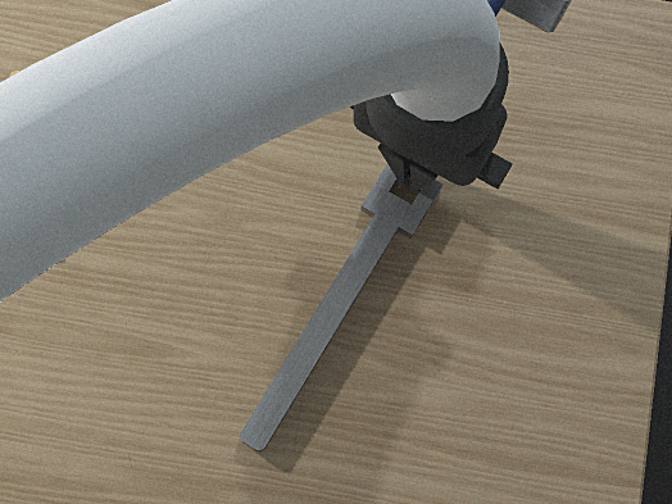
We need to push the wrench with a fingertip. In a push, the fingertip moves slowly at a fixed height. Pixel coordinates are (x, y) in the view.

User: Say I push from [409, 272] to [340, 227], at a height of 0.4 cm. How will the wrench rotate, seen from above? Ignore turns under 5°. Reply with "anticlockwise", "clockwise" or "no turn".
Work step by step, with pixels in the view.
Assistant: In the view, it goes mostly left.
The center of mass is at [343, 292].
The push's line passes above the center of mass.
Pushing left, above the center of mass, turns it counterclockwise.
Answer: anticlockwise
